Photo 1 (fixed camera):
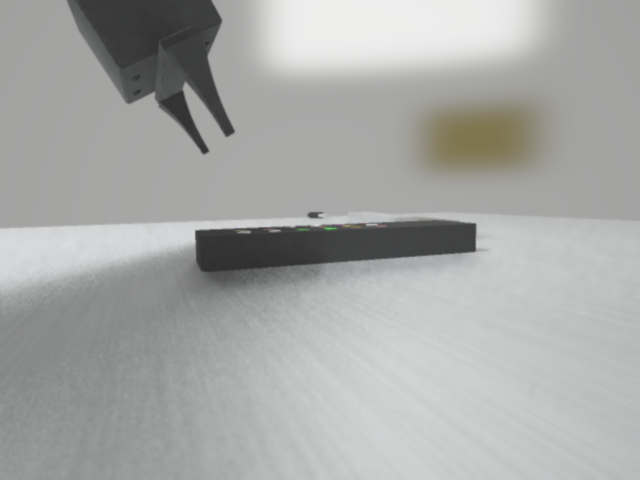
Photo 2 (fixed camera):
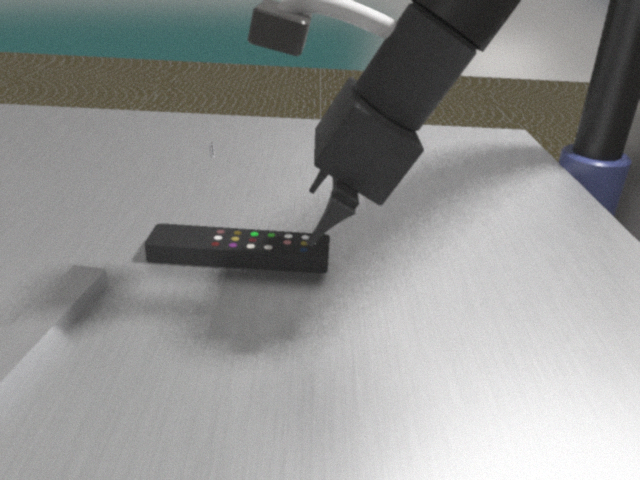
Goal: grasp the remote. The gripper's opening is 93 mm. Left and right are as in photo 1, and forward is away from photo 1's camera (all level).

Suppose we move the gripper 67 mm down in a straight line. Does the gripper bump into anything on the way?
Yes
